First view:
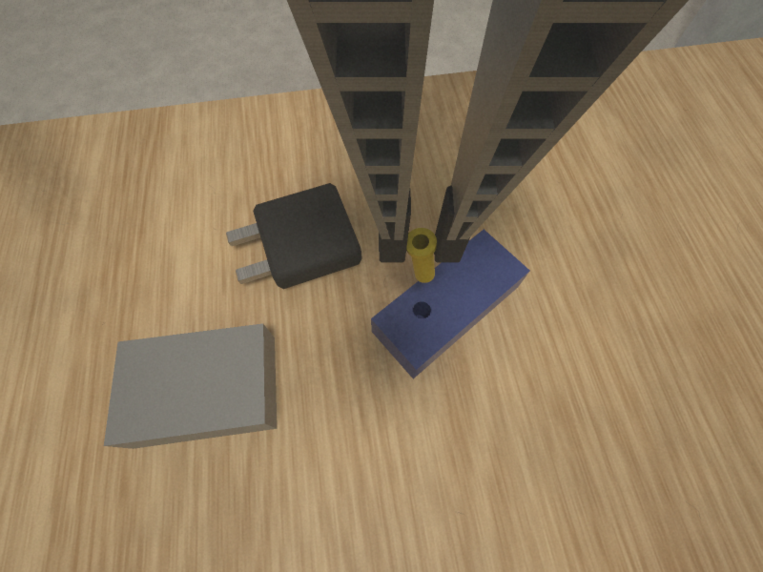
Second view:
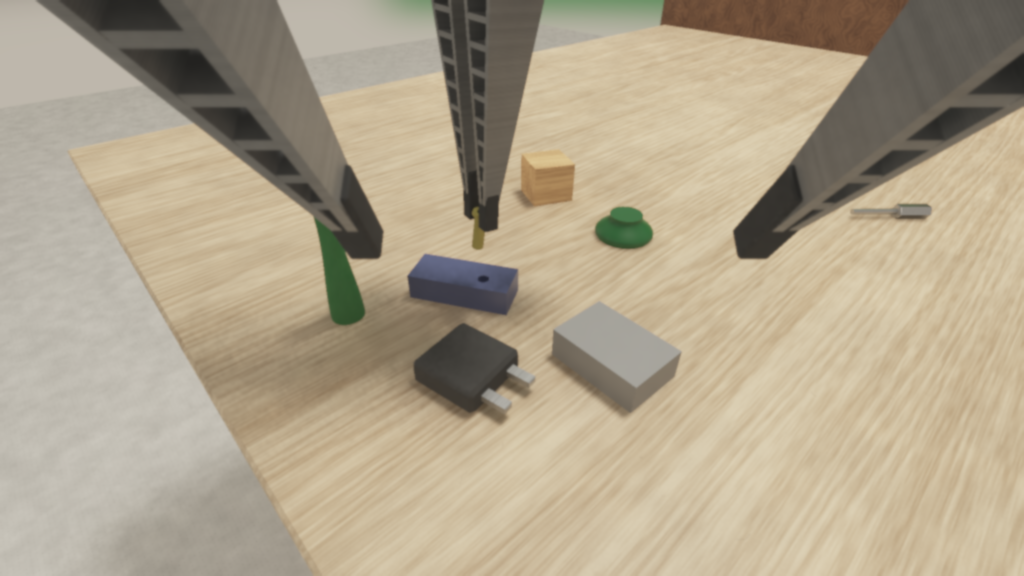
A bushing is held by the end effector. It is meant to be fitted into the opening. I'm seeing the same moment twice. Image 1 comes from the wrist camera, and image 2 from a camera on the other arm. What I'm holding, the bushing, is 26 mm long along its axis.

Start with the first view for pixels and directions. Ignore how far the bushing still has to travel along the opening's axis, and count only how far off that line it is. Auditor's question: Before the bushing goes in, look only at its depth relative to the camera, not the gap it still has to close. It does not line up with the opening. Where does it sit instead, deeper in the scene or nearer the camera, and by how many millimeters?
Deeper in the scene, 3.5 mm
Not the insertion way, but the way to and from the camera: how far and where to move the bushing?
3.5 mm closer to the camera
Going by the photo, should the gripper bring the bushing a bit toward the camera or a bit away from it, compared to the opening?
A bit toward the camera, 3.5 mm.
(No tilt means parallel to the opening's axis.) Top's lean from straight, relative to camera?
5° toward the camera.
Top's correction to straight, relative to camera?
5° away from the camera.
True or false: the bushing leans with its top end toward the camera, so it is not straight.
True
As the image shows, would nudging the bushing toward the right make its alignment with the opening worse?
No
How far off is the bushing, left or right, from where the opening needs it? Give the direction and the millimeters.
2.2 mm left
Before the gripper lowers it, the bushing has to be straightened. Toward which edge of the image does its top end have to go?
Right
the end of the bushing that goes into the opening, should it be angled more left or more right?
left
